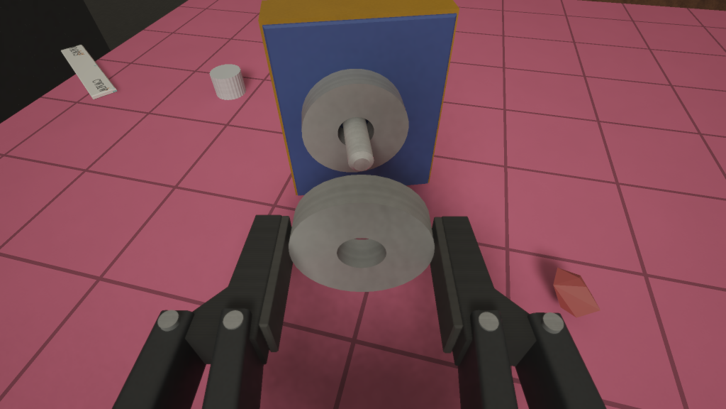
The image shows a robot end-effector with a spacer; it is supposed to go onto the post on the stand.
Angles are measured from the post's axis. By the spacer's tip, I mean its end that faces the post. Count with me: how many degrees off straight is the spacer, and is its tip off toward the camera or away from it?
3 degrees, away from the camera.
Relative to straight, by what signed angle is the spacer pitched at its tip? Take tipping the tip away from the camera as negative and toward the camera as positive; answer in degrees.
-3°
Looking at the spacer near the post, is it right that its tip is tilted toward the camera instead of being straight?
No
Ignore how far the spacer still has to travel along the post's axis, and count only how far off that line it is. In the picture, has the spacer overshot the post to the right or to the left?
It has overshot to the left.
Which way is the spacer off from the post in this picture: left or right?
left
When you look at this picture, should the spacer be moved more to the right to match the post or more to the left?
right
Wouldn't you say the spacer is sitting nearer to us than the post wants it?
No
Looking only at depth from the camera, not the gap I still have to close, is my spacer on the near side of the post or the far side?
It's on the far side.
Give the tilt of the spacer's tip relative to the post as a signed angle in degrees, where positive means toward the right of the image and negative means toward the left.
+7°
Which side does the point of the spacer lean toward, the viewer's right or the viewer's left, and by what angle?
The viewer's right, 7°
